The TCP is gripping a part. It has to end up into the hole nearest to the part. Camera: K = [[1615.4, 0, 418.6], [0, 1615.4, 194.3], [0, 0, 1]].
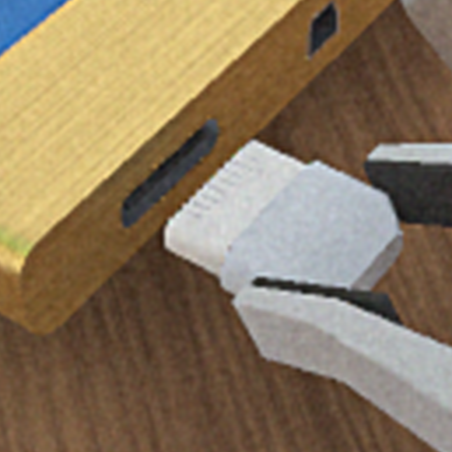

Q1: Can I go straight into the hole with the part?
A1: Yes. It's lined up and straight, so push it straight in.

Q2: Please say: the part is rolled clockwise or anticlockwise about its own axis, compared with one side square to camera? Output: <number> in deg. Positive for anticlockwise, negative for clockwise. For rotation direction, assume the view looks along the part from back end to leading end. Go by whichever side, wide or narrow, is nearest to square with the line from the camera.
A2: -34.7

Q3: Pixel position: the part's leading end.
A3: (211,193)

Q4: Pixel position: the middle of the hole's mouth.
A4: (170,171)

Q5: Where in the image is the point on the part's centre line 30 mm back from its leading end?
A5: (364,270)

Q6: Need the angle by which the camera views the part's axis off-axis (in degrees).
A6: 62.2 degrees

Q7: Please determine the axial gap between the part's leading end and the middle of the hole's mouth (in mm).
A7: 8.4 mm

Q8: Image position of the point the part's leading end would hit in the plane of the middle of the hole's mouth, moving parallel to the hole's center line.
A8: (170,172)

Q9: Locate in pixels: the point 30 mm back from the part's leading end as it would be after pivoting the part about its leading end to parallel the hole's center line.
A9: (363,271)
